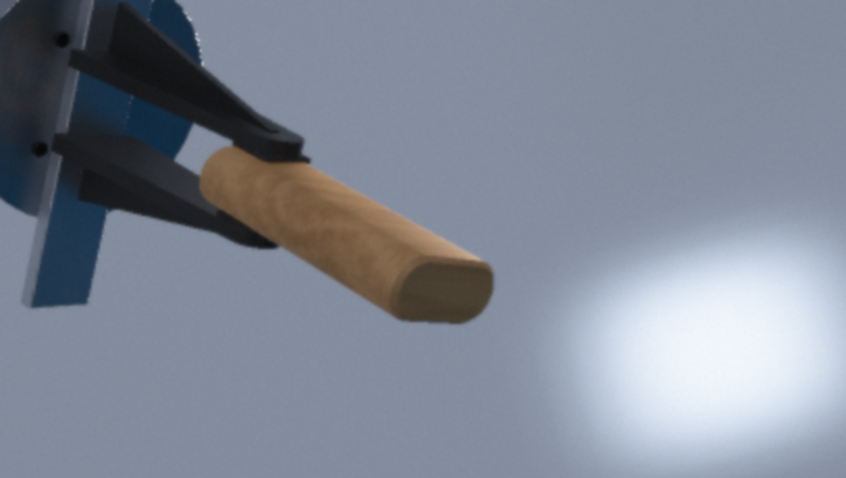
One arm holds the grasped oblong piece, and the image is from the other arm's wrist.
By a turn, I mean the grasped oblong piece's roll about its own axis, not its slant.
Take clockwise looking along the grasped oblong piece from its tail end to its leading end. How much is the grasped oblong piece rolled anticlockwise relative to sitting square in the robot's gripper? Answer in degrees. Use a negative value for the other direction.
6
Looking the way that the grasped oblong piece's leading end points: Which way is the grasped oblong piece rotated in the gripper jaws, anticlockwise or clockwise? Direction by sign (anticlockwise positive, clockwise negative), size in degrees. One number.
6
